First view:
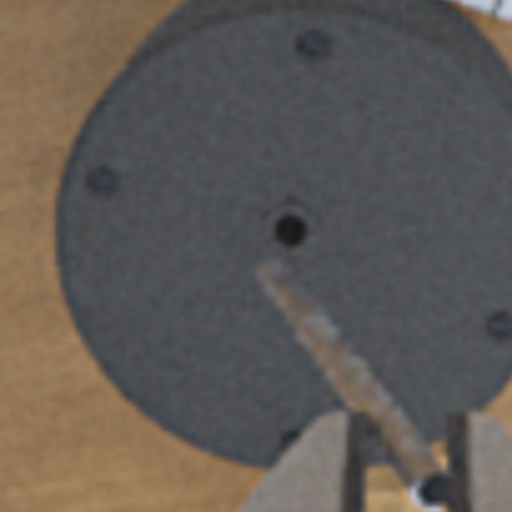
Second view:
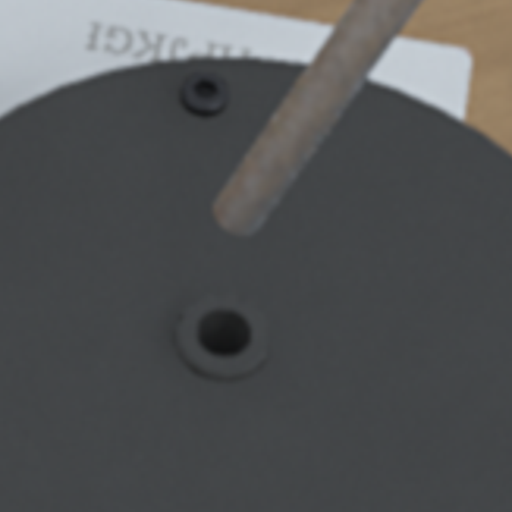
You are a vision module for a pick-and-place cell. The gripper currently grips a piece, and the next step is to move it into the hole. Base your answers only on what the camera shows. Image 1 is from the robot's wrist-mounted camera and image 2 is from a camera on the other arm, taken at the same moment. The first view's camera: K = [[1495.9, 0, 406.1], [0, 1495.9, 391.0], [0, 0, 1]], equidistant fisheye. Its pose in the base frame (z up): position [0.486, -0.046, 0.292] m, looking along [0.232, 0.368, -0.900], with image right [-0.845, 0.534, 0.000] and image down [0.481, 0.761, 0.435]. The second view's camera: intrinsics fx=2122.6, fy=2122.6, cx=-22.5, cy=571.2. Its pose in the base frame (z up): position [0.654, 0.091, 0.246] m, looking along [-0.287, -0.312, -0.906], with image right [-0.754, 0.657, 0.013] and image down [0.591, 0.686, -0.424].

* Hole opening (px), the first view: [290, 231]
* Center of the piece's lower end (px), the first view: [273, 272]
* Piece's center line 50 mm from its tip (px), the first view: [363, 395]
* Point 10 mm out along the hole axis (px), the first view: [286, 250]
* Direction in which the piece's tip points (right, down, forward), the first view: [-0.32, -0.39, 0.86]
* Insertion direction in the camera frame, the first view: [0.00, -0.43, 0.90]
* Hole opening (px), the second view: [223, 332]
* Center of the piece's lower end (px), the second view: [236, 214]
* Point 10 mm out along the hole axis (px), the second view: [234, 283]
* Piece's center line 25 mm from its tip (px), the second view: [352, 50]
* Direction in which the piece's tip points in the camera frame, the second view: [-0.32, 0.46, 0.83]
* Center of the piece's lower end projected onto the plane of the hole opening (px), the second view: [212, 329]
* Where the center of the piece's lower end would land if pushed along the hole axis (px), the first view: [283, 227]
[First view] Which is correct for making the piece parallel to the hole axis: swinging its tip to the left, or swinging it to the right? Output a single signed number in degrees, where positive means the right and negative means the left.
18
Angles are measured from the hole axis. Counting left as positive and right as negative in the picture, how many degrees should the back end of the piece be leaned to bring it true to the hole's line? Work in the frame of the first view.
18°
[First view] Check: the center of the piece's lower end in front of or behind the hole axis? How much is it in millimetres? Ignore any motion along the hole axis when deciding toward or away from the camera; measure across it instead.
0 mm
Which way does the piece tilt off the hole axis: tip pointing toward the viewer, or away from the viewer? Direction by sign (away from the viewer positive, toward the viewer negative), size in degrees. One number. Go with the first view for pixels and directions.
6
